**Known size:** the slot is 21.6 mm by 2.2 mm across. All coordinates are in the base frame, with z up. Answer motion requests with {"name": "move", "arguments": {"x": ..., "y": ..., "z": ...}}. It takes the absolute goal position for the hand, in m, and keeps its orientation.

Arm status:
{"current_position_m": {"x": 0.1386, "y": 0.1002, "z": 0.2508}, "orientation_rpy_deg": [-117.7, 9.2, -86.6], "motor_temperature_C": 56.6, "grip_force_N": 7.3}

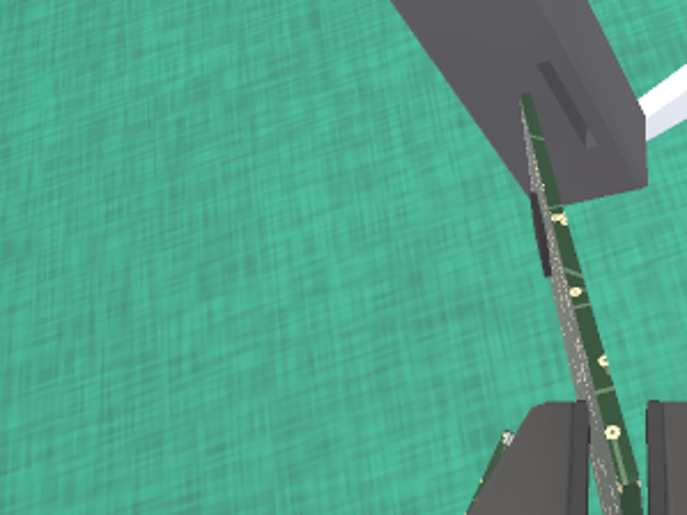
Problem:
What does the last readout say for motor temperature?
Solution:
56.6 C
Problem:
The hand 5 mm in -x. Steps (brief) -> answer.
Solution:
Now at {"x": 0.1386, "y": 0.1002, "z": 0.2508}
Move by {"x": -0.0050, "y": 0.0000, "z": 0.0000}
x: 0.1386 - 0.0050 = 0.1336
y: 0.1002 + 0.0000 = 0.1002
z: 0.2508 + 0.0000 = 0.2508
So: {"name": "move", "arguments": {"x": 0.1336, "y": 0.1002, "z": 0.2508}}
